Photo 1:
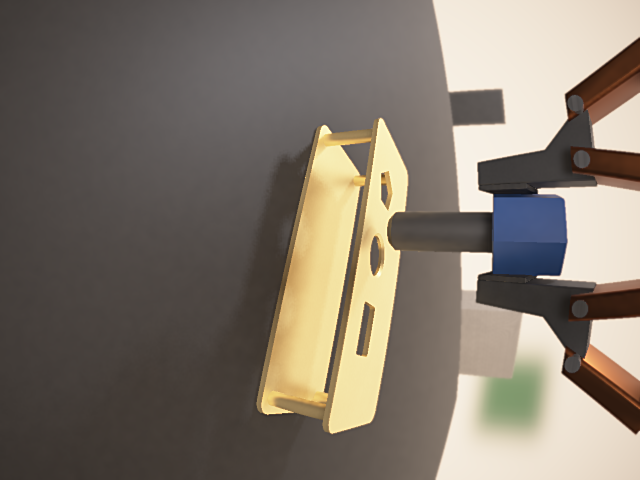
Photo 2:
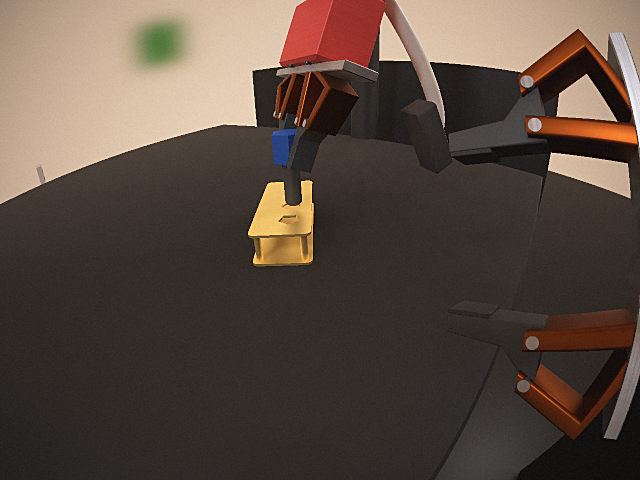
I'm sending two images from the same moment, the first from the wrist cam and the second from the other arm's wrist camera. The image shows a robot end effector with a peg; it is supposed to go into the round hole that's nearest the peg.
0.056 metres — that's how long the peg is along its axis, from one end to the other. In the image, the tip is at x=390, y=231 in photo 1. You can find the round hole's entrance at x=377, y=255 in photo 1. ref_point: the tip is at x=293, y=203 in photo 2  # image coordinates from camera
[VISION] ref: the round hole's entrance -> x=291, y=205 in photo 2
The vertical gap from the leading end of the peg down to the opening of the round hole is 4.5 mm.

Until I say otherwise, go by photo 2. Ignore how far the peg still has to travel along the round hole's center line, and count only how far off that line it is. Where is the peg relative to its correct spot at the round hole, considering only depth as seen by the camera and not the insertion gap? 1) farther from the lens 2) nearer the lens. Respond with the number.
2

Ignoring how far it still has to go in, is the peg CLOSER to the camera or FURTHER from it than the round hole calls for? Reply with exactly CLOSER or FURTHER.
CLOSER
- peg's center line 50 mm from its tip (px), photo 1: x=542, y=233
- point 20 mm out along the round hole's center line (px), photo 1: x=435, y=257
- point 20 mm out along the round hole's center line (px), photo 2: x=289, y=181
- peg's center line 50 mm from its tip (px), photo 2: x=289, y=139
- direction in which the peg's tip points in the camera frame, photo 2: [0.04, 0.87, 0.50]
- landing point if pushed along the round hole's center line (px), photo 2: x=294, y=209
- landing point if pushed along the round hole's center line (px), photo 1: x=378, y=230

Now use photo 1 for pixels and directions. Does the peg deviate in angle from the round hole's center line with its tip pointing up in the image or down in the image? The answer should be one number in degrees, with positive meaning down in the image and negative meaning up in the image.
0
